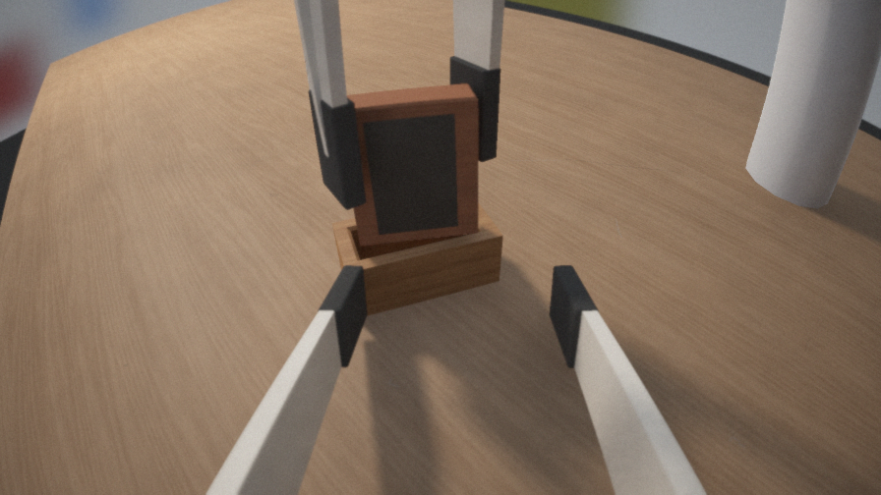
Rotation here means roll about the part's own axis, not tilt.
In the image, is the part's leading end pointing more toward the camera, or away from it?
away

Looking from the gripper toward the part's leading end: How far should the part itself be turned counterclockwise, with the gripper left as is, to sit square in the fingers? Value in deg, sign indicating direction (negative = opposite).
26

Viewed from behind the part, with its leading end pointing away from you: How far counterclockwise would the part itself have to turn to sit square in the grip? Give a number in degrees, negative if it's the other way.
26

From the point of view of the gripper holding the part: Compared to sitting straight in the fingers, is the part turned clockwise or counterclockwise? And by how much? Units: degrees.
26° clockwise
